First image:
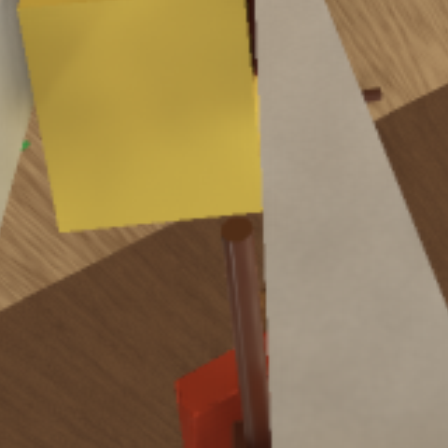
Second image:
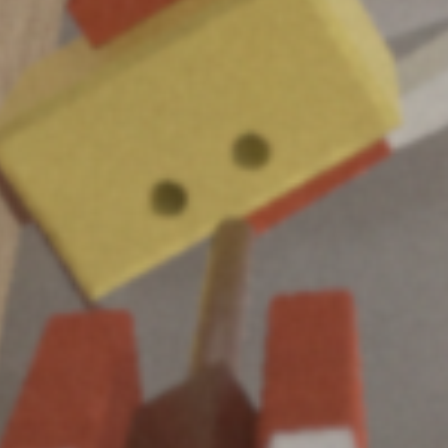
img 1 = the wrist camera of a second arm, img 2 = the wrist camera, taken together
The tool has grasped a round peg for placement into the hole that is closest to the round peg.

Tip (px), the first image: (236, 229)
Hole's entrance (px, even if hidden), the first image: (210, 124)
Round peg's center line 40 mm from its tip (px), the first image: (255, 405)
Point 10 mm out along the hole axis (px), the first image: (216, 176)
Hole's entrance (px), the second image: (250, 152)
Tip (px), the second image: (233, 236)
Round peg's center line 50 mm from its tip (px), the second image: (205, 427)
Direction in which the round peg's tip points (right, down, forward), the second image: [-0.07, -0.27, 0.96]
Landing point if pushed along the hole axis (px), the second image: (242, 174)
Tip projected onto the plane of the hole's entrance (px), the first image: (224, 111)

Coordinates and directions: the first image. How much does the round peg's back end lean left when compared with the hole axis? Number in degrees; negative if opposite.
0

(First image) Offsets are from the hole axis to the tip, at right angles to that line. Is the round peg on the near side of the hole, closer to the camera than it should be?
No

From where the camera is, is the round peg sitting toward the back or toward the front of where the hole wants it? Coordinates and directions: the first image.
back

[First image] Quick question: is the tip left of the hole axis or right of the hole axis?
Right

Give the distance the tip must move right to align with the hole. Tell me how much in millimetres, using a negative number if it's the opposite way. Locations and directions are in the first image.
-2.3
